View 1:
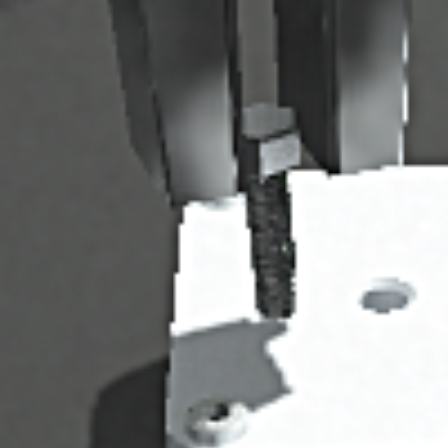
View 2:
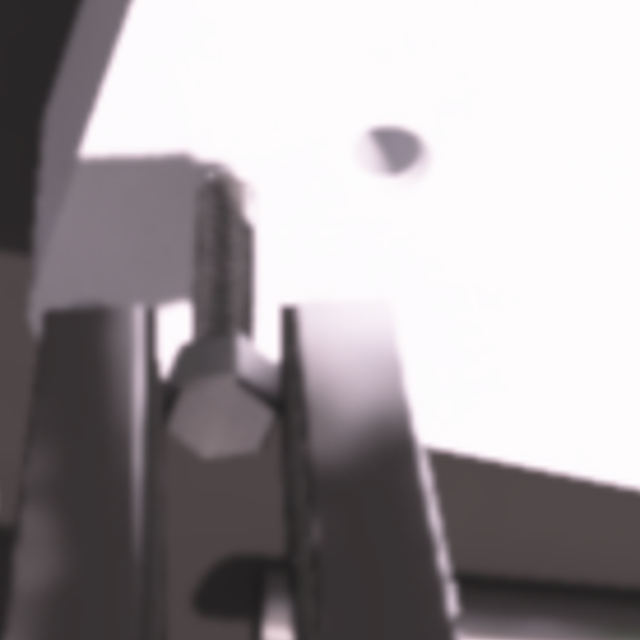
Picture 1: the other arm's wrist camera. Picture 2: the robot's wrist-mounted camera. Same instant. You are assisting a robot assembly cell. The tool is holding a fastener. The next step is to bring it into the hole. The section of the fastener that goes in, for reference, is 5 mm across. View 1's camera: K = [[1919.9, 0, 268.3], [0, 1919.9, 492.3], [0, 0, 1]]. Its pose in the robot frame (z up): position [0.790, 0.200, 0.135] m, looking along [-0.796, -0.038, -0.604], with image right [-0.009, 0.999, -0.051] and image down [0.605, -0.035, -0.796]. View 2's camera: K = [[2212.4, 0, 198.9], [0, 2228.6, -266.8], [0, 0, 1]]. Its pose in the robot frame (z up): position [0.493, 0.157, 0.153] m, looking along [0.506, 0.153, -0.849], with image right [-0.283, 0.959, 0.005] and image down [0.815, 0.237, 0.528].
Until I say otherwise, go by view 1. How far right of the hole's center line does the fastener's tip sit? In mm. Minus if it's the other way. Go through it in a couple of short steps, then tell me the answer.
Tip at (278, 309), hole at (383, 294)
Gap along the axis ≈ 1.8 mm
Pushed straight in, it lands at (279, 323)
Its miss has a component of 104.9 px left
Scale that way ≈ 9.01 px/mm
Offset = 104.9 / 9.01 = 11.6 mm
So: -11.6
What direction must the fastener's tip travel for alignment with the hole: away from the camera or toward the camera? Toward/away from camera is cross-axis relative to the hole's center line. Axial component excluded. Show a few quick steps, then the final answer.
View 1: tip at (278, 309), hole at (383, 294)
View 2: tip at (226, 192), hole at (385, 159)
Let g be the gap along the axis, d the offset away from view 1's camera, and s the offset to the right in view 1
s ≈ -11.6 mm
In view 1 it looks -1.3 mm out along the axis: 0.85 g + 0.52 d + 0.02 s = -1.3
In view 2 it looks 1.3 mm out along the axis: 0.68 g - 0.67 d + 0.29 s = 1.3
Solving: g = 1.9 mm, d = -5.1 mm
So: away
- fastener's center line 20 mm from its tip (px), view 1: (262, 144)
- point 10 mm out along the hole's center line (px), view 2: (396, 251)
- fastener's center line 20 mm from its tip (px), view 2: (221, 390)
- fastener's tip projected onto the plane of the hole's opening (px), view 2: (226, 176)
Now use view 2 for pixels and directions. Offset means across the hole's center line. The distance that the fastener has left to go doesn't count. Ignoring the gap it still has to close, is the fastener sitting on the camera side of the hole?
No
